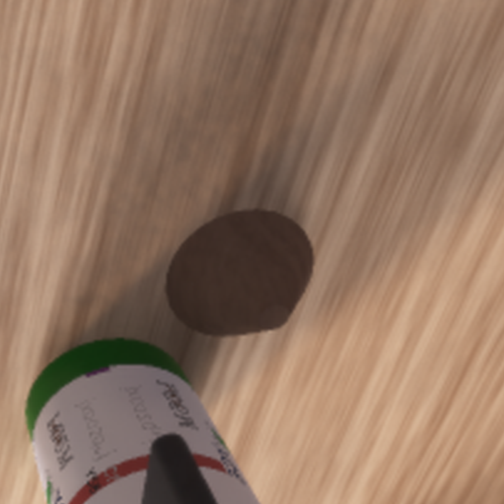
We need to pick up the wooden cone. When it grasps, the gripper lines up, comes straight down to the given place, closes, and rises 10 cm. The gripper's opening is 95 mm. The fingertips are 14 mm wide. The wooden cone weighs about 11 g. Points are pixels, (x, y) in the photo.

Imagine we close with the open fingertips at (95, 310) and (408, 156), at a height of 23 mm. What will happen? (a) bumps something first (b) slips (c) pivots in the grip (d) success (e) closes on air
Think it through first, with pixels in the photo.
Way in: clear.
Between the pads: nothing. They close 17 mm to the side of it.
Answer: e
